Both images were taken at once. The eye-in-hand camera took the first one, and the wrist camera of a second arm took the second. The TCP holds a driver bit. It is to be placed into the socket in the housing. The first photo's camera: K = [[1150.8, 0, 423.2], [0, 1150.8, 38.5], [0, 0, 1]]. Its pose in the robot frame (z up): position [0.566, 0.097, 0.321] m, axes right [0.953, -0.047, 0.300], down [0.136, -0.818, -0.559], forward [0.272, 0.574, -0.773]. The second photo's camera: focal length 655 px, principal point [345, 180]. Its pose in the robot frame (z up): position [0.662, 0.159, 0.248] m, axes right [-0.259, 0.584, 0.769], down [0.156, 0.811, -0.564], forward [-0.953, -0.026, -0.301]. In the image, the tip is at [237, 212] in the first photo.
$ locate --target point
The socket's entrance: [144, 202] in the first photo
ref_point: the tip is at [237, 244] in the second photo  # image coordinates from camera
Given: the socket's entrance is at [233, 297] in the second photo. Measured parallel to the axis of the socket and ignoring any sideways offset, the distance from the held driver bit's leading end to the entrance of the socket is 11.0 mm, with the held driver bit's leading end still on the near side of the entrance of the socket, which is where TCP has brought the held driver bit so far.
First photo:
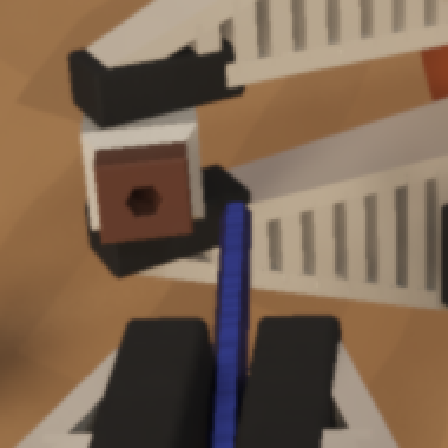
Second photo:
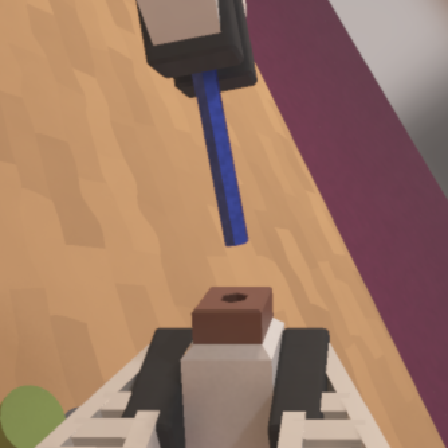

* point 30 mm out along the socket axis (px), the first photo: [146, 347]
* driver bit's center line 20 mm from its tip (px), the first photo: [230, 343]
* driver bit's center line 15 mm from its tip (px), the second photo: [216, 133]
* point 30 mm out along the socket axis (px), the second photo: [224, 97]
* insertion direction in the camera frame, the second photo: [0.01, 0.99, 0.17]
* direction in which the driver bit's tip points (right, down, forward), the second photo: [0.18, 0.98, 0.05]
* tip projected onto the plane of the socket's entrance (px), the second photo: [240, 323]
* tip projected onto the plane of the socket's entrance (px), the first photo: [229, 169]
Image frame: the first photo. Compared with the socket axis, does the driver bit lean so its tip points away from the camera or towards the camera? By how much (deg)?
10 degrees towards
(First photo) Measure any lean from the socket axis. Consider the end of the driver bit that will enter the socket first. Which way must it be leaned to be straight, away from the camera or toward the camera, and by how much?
Away from the camera, 10°
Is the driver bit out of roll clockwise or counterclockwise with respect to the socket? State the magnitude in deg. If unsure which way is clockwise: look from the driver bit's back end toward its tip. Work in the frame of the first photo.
3 degrees counterclockwise
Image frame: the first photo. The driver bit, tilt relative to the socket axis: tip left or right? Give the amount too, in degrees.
7 degrees right
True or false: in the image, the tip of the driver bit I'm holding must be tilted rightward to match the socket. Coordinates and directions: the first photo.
False
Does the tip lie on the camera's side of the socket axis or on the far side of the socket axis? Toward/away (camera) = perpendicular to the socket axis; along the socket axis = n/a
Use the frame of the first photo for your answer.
camera's side
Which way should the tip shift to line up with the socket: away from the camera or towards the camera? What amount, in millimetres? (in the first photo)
3 mm away
